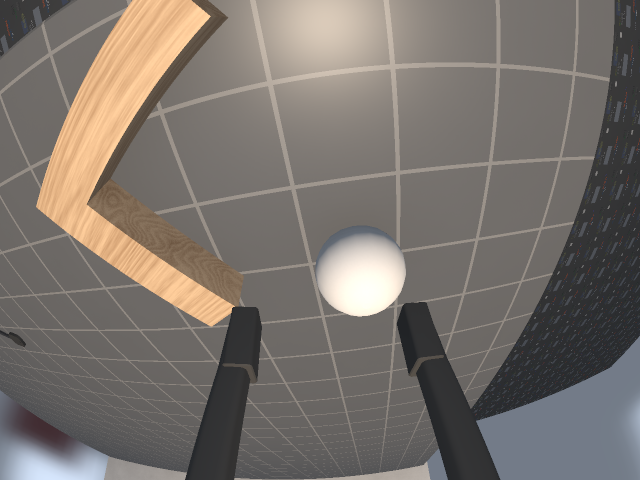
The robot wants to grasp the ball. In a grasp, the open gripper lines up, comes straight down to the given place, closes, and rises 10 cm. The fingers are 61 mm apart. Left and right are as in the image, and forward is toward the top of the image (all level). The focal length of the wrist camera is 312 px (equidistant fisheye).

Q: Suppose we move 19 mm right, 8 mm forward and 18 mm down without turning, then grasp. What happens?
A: It's held firmly, and lifts cleanly.

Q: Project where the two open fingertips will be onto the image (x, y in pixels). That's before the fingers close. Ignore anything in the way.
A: (303, 274) and (431, 271)

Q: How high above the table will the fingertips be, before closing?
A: 25 mm

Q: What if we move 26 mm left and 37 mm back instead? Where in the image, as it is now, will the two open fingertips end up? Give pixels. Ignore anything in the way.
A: (222, 358) and (337, 359)

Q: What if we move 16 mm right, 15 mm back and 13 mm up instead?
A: (300, 361) and (431, 352)
